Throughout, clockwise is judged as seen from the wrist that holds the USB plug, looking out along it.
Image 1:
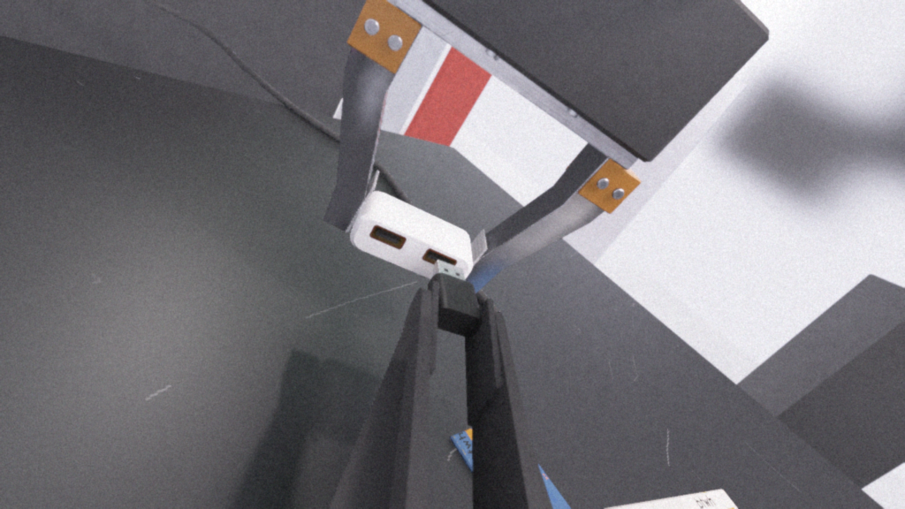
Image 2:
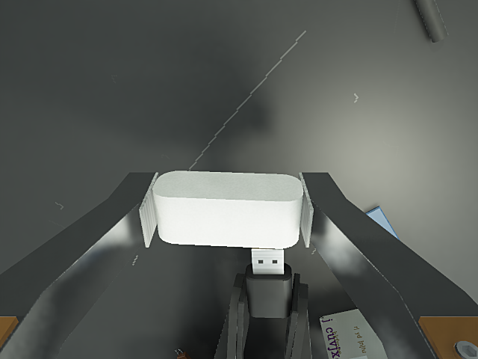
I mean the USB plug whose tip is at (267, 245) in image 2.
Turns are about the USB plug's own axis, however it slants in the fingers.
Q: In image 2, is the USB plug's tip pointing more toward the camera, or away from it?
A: toward
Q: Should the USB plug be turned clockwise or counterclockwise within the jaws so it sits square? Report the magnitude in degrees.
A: counterclockwise, 5.8°
